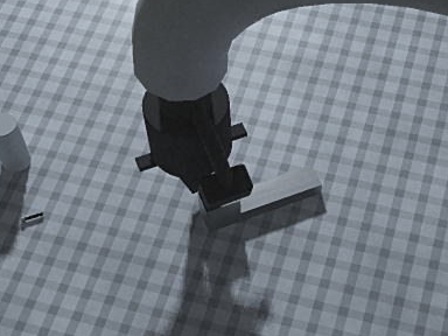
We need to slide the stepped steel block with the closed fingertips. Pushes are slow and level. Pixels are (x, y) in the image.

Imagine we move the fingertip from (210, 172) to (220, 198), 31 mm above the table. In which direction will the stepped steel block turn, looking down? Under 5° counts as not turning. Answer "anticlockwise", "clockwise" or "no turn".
anticlockwise
